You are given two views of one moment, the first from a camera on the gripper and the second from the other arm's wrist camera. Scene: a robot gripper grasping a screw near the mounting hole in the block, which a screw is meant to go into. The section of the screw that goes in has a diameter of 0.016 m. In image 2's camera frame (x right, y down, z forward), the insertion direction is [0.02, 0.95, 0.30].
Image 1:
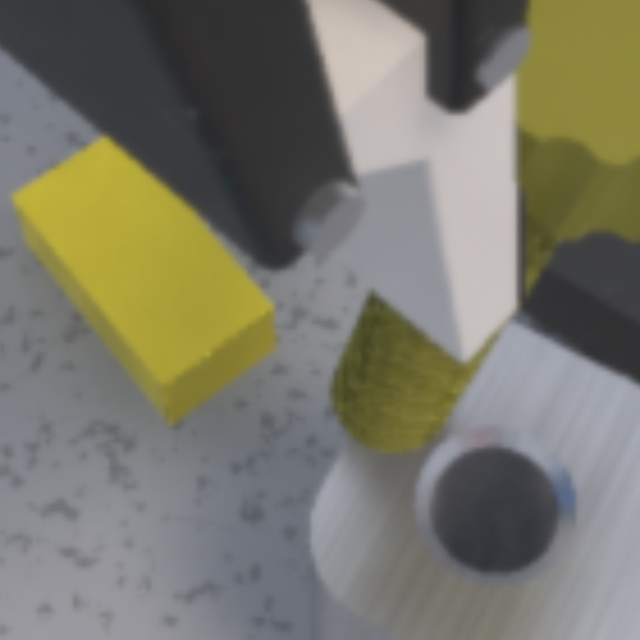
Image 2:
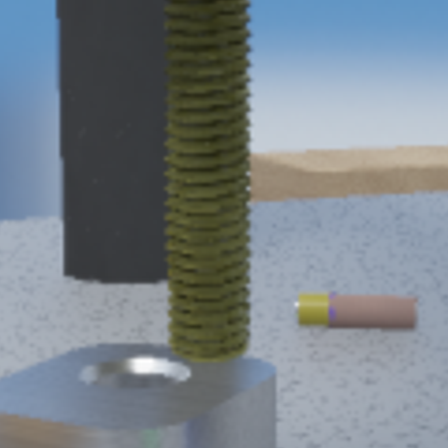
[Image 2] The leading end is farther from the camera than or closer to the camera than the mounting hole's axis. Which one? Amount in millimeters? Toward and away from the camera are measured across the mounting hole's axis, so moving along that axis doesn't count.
13.1 mm farther
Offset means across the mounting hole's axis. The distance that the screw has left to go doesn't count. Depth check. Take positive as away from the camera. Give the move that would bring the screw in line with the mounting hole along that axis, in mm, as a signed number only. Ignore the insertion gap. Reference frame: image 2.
-13.1
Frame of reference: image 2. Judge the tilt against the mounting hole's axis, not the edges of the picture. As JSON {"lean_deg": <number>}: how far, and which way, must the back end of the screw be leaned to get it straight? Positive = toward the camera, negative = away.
{"lean_deg": -9}
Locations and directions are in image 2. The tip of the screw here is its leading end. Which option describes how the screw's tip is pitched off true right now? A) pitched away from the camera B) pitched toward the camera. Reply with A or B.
A
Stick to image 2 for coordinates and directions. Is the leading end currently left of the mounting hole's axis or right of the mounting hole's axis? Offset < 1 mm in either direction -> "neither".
right
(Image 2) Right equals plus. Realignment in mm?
-13.9 mm
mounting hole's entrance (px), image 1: x=496, y=504
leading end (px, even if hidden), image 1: x=389, y=397
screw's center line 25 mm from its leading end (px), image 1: x=431, y=316
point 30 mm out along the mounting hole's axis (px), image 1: x=519, y=416
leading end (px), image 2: x=209, y=347
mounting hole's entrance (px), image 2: x=135, y=373
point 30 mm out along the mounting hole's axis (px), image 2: x=132, y=211
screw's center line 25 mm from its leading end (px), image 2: x=208, y=223
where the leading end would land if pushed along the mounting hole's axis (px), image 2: x=209, y=354
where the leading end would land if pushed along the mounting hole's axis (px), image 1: x=389, y=400
